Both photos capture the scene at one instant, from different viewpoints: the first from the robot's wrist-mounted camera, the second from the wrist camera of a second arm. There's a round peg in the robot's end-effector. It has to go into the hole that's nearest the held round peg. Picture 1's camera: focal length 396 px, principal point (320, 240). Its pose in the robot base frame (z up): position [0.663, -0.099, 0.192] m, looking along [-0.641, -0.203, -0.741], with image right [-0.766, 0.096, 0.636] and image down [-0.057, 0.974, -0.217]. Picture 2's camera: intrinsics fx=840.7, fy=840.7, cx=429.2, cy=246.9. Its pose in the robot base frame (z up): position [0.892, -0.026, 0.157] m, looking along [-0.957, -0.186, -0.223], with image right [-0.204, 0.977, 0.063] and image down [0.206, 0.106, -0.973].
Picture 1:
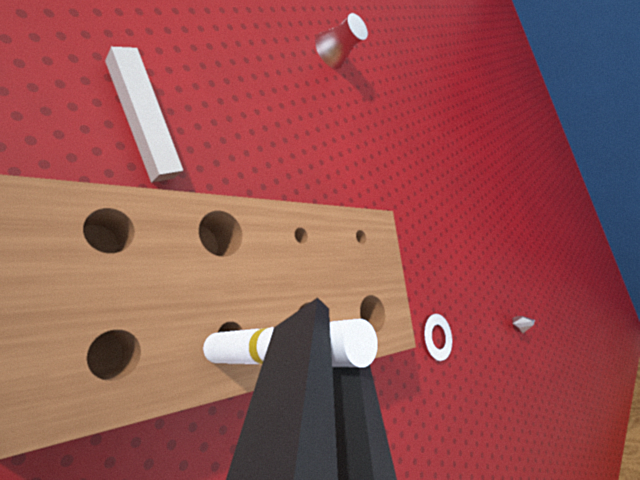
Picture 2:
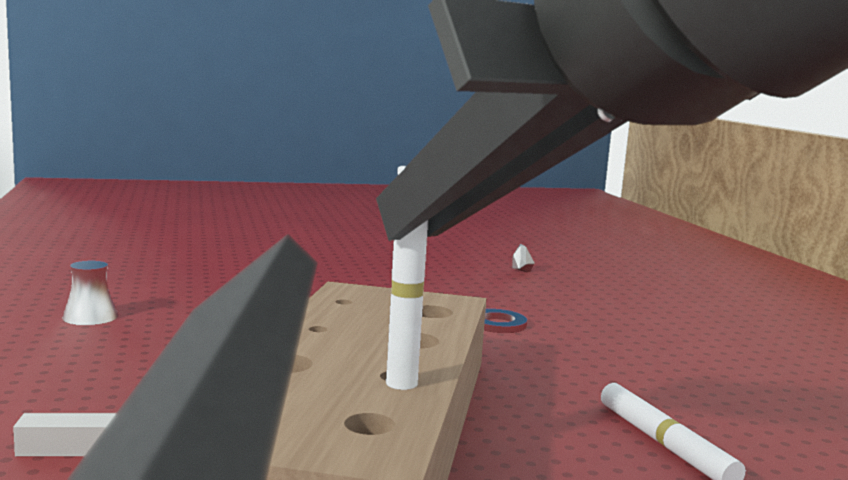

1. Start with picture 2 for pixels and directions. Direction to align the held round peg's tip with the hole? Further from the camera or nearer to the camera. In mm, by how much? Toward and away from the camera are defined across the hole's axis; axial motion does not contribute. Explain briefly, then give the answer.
Picture 2: tip at (402, 383), hole at (395, 376)
Picture 1: tip at (217, 347), hole at (230, 336)
Let g be the gap along the axis, d the offset away from picture 2's camera, and s the offset to the right in picture 2
s ≈ 2.7 mm
In picture 2 it looks -2.5 mm out along the axis: 0.93 g + 0.37 d = -2.5
In picture 1 it looks -5.6 mm out along the axis: 0.46 g + 0.86 d + 0.22 s = -5.6
Solving: g = 0.2 mm, d = -7.3 mm
Answer: Further, 7.3 mm
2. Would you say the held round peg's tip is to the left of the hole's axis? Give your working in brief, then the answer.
Tip at (402, 383), hole at (395, 376)
Gap along the axis ≈ 0.2 mm
Pushed straight in, it lands at (402, 383)
Its miss has a component of 6.7 px to the right
Scale that way ≈ 2.49 px/mm
Offset = 6.7 / 2.49 = 2.7 mm
Answer: No
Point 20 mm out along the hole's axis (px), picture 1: (253, 334)
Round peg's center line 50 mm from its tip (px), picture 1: (284, 345)
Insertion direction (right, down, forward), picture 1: [-0.64, 0.22, 0.74]
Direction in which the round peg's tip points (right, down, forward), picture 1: [-0.64, 0.22, 0.74]
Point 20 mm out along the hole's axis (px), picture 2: (398, 329)
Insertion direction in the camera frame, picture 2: [-0.06, 0.97, 0.22]
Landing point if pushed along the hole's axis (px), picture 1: (217, 347)
